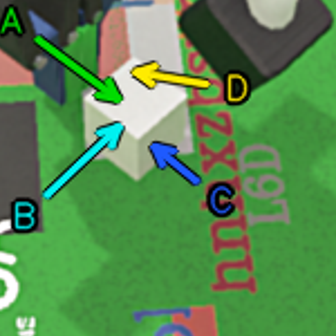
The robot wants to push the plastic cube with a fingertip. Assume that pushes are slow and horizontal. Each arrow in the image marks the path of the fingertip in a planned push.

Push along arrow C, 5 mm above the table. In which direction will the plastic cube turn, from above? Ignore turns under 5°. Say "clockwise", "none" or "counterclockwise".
none
